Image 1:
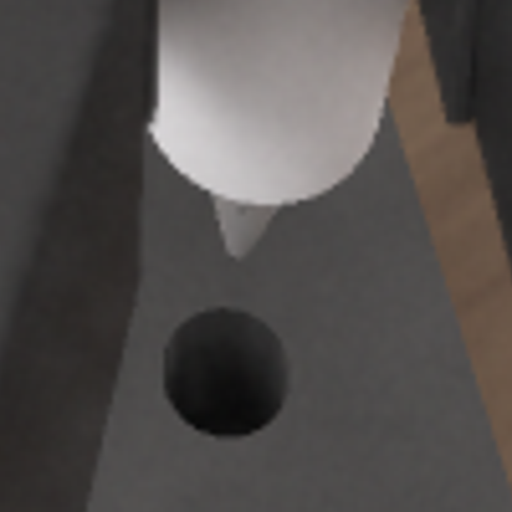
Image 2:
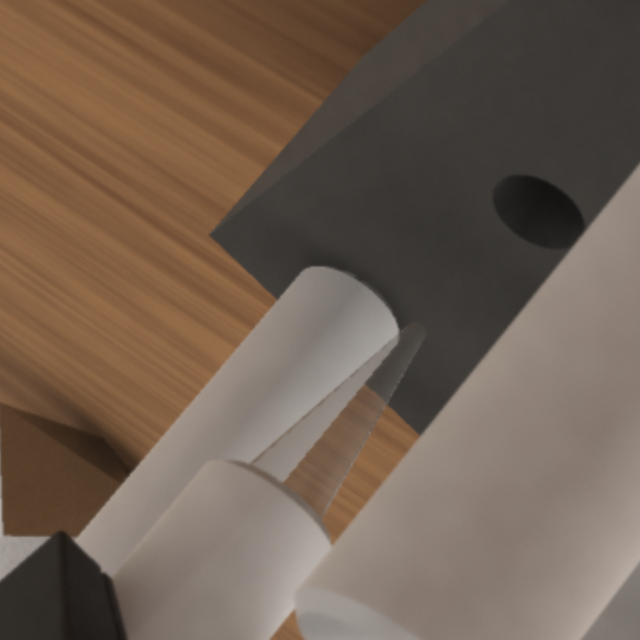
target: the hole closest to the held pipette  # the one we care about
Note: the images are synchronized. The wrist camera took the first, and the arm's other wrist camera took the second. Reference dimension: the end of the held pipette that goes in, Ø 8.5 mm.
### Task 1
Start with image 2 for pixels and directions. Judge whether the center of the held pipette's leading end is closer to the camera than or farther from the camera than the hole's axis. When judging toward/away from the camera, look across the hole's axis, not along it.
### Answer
farther
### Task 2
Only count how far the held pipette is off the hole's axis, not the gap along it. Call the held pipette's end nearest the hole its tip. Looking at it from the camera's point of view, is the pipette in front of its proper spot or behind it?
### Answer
behind
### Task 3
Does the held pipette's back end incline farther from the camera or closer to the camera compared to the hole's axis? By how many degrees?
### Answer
0°
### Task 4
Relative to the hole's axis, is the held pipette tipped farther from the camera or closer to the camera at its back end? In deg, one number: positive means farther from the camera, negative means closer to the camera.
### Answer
0
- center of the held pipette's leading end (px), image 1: (238,245)
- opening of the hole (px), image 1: (225,371)
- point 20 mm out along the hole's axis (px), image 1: (242,258)
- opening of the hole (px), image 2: (537,212)
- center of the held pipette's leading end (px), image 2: (418,328)
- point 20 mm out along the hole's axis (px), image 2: (405,374)
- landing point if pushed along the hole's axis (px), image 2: (510,216)
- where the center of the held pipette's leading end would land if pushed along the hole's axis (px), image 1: (227,325)
